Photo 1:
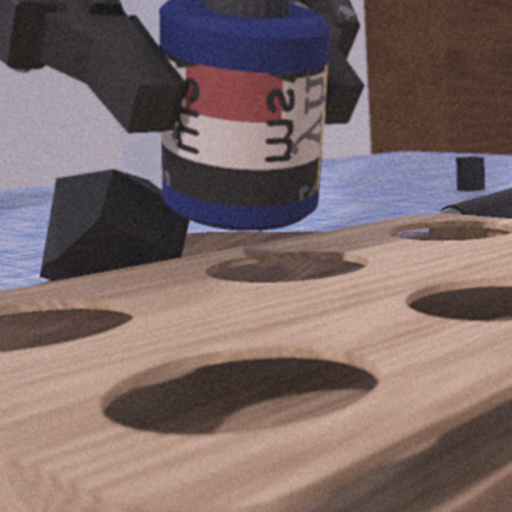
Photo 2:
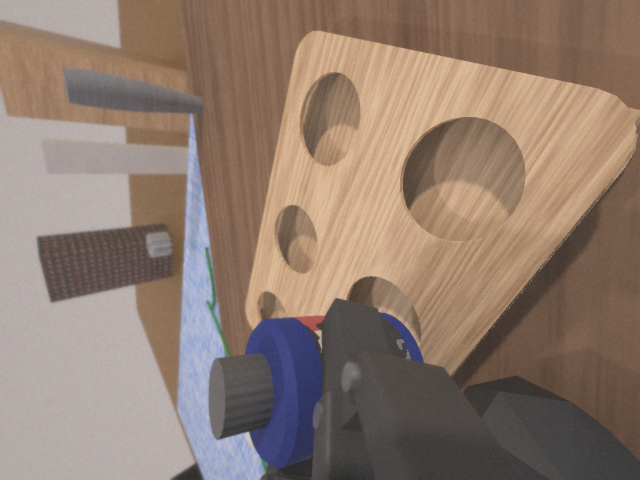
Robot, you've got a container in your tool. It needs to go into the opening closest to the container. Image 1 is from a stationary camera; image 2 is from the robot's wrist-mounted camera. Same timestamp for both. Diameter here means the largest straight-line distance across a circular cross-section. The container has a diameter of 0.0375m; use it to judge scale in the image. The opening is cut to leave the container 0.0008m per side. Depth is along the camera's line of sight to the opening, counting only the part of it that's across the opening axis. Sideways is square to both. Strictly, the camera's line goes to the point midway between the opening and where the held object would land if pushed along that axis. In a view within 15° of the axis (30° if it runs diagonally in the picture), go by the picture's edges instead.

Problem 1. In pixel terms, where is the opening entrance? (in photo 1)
(289, 265)
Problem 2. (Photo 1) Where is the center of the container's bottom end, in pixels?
(242, 203)
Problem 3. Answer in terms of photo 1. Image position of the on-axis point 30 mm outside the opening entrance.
(280, 142)
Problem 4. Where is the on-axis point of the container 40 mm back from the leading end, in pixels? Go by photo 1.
(246, 45)
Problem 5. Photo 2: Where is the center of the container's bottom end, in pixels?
(387, 364)
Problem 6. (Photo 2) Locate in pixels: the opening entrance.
(379, 320)
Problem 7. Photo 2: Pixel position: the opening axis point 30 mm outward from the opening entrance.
(328, 348)
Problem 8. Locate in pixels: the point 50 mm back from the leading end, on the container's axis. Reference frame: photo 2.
(254, 389)
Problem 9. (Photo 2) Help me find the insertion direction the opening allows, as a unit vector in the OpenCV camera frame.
[0.74, -0.15, 0.66]
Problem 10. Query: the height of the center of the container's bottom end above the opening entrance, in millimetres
14.3 mm
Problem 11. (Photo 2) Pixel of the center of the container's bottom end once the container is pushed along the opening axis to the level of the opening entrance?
(408, 349)
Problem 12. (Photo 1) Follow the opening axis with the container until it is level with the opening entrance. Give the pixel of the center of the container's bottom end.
(246, 259)
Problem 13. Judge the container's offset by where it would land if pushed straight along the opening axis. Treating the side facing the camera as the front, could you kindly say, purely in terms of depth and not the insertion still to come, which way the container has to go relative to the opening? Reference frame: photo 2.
Toward the back
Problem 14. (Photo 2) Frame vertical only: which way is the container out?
Toward the bottom
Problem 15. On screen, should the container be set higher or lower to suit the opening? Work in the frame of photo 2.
higher
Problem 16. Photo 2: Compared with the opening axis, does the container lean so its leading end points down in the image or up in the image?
Down
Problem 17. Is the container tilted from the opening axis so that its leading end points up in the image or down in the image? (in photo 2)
Down
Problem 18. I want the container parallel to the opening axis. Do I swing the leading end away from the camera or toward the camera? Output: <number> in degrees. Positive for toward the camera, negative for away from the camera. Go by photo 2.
-0.1
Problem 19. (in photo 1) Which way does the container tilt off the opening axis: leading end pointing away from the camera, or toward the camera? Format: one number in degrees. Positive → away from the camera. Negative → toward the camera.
15.9
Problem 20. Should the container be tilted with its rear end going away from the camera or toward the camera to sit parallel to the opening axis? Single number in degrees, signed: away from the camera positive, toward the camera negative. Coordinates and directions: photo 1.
15.9
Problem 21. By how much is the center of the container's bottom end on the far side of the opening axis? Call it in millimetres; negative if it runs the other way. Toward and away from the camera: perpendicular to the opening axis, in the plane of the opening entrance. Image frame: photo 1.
12.5
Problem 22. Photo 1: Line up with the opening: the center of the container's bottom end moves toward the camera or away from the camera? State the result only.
Toward
